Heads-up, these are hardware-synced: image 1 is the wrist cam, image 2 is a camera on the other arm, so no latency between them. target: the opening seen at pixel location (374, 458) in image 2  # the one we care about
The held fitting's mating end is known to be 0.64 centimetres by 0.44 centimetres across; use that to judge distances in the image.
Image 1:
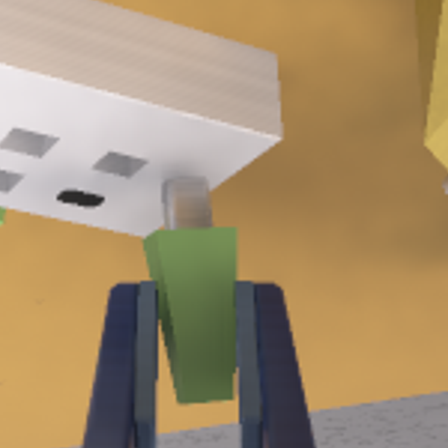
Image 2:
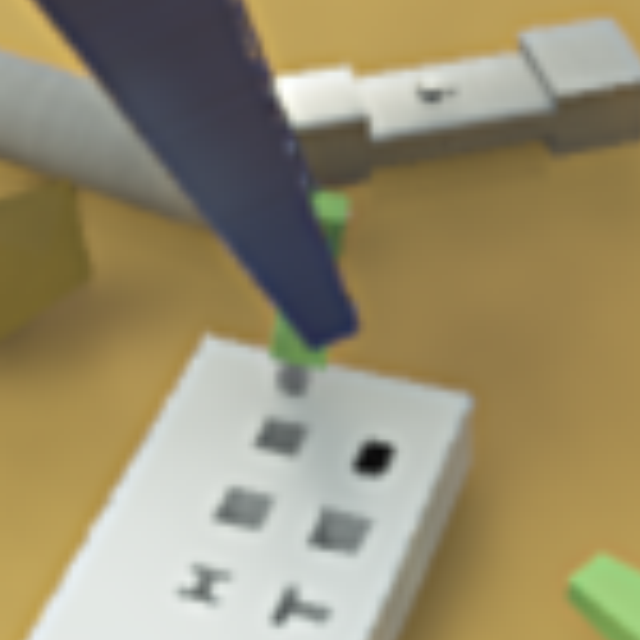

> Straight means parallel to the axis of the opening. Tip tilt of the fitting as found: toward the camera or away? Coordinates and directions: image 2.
As found, the tip is tilted 7° toward the camera.
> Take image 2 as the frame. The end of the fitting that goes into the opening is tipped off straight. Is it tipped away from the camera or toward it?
toward
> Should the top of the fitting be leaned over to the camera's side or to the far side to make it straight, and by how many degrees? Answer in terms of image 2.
To the camera's side, 7 degrees.
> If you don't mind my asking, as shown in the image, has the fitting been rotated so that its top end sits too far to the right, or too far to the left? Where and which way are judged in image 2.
Its top end sits 12° too far to the right.
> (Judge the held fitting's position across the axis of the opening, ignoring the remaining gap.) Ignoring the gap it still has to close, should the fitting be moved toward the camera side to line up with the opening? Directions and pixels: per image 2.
Yes
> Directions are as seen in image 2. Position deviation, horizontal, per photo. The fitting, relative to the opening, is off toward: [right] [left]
Left
